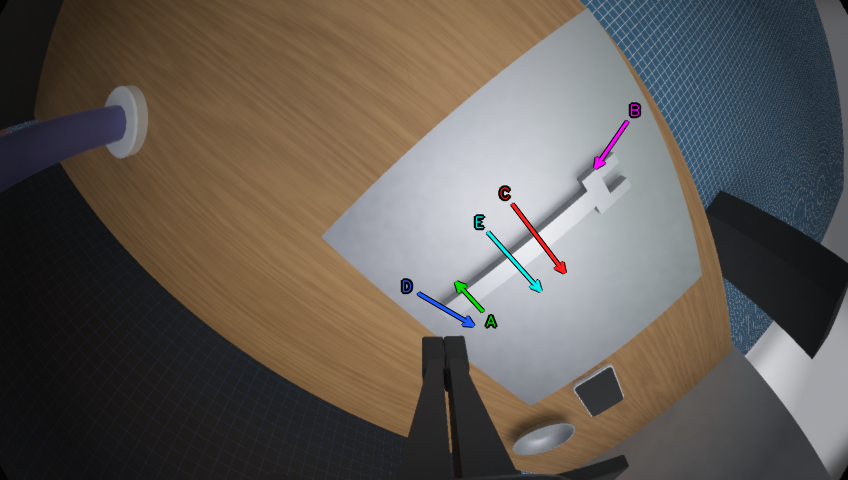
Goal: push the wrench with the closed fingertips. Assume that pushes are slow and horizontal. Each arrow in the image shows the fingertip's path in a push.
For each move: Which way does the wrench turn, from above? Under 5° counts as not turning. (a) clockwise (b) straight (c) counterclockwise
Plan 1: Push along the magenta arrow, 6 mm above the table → b
